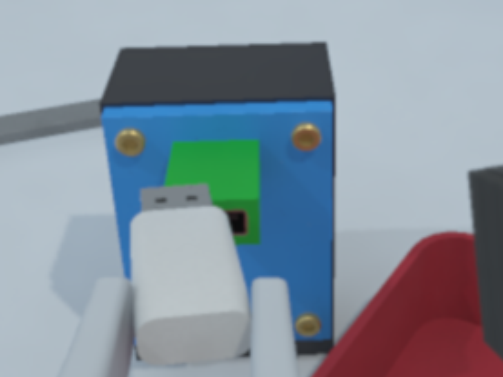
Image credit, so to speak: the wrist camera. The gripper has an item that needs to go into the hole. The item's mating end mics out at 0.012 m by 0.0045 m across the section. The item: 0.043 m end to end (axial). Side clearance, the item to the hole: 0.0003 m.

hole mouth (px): [211, 223]
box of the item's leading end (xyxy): [140, 183, 208, 210]
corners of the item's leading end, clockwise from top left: [140, 187], [207, 183], [208, 205], [141, 210]
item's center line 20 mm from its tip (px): [182, 251]
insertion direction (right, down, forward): [-0.02, -0.48, 0.88]
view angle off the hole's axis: 35 degrees
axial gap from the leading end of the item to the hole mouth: 2 mm
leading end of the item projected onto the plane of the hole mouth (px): [176, 189]
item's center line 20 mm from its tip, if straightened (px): [163, 266]
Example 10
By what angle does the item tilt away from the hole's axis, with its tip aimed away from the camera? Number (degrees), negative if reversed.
+9
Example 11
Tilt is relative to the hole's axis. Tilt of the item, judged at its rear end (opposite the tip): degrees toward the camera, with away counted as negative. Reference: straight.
9°
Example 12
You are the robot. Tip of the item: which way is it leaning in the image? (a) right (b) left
b
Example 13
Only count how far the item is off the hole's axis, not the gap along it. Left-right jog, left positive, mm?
-7 mm
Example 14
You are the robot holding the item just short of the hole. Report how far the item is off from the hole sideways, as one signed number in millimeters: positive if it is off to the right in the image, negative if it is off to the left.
-7 mm
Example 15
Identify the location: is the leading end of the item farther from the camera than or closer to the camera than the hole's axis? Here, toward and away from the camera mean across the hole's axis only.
closer
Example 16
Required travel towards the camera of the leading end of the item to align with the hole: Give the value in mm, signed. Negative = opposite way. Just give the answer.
-6
